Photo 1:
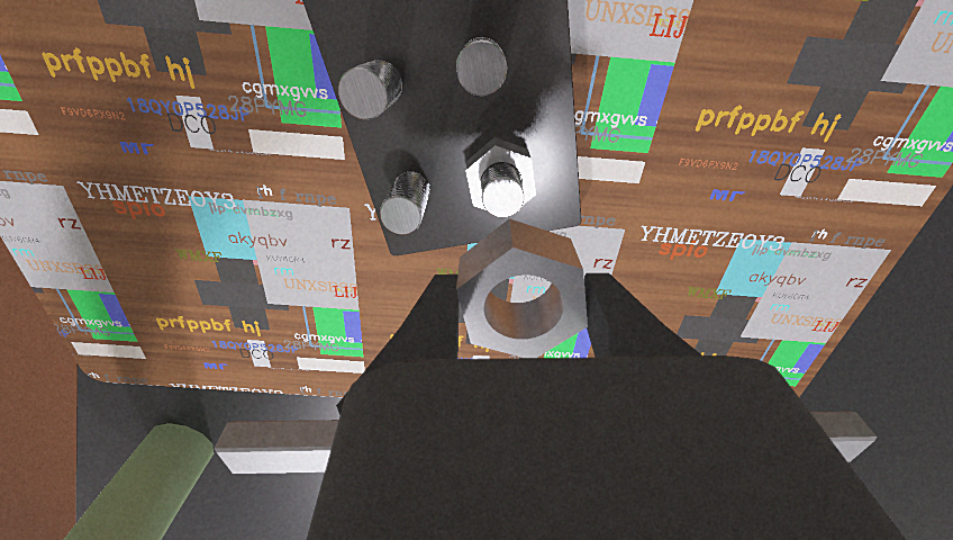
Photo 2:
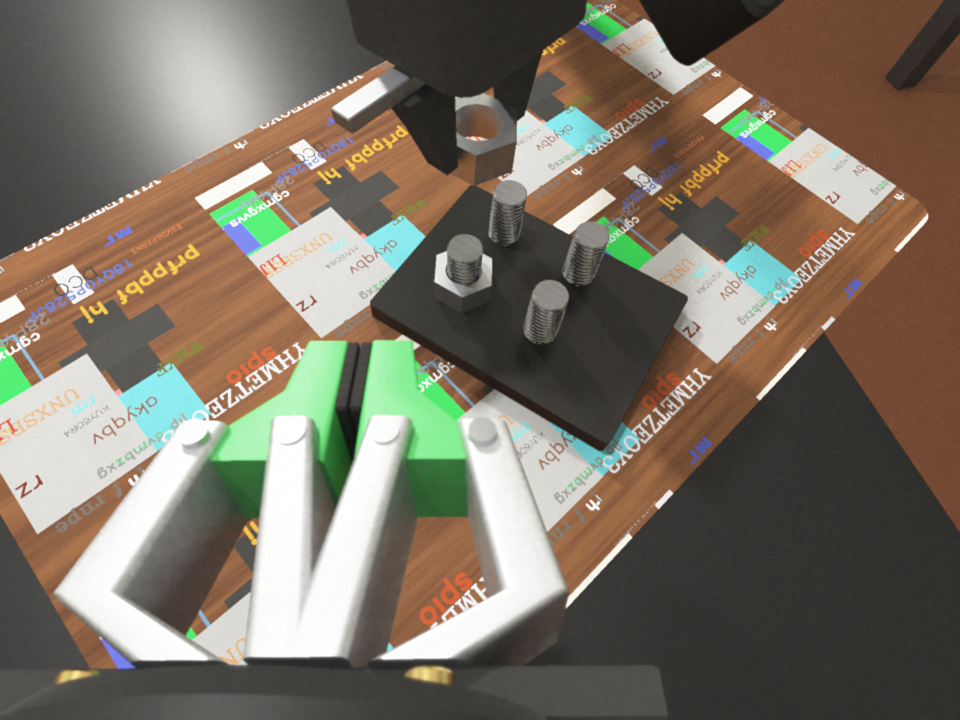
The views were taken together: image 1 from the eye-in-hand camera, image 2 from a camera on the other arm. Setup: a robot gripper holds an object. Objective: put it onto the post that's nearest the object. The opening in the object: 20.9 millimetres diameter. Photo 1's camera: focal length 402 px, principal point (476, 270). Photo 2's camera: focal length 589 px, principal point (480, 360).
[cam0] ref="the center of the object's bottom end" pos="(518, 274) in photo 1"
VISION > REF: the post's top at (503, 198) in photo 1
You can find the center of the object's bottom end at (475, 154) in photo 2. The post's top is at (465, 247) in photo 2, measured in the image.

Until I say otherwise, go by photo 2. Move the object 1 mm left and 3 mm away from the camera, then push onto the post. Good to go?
Yes. It's already straight, so go ahead.
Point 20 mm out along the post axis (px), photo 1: (505, 216)
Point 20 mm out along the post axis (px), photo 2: (467, 223)
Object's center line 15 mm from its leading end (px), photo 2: (477, 126)
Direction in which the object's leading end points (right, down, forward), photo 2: [-0.06, 0.45, 0.89]
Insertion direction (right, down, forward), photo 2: [-0.06, 0.45, 0.89]
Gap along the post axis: 70 mm
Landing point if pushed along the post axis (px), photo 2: (467, 253)
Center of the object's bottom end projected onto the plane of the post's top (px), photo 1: (507, 191)
